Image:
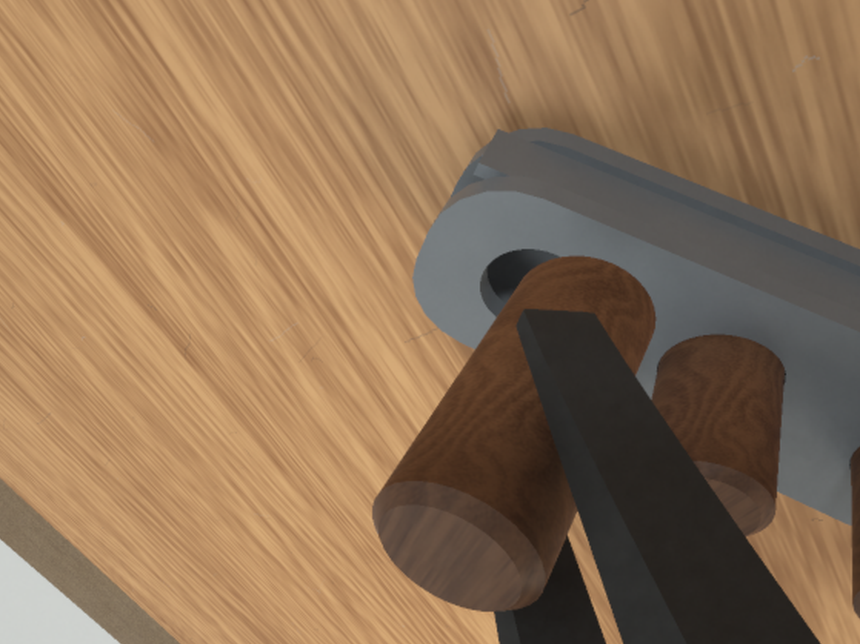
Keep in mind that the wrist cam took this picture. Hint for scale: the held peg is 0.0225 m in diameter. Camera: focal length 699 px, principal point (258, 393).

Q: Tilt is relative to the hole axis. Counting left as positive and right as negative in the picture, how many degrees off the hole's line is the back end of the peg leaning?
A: 6°
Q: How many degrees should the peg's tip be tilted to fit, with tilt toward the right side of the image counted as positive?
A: -6°
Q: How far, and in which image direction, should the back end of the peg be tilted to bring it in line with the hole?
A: 6° to the right
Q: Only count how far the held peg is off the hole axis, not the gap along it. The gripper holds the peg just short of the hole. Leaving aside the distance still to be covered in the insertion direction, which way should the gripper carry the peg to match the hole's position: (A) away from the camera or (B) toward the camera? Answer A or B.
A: A
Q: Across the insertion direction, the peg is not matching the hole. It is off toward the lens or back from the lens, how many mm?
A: Toward the lens, 23.3 mm.
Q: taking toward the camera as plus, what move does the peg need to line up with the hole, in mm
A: -23.3 mm
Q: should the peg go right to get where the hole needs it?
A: no
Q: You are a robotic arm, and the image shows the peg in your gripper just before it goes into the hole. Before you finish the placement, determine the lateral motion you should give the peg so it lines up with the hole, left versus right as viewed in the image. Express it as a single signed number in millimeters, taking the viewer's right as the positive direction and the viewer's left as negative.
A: -10.0 mm
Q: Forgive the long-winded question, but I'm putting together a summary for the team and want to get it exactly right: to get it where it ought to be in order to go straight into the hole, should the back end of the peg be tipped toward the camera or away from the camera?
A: Away
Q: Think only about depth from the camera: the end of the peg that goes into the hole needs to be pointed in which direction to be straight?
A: Toward the camera
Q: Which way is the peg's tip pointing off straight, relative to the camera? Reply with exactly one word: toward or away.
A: away
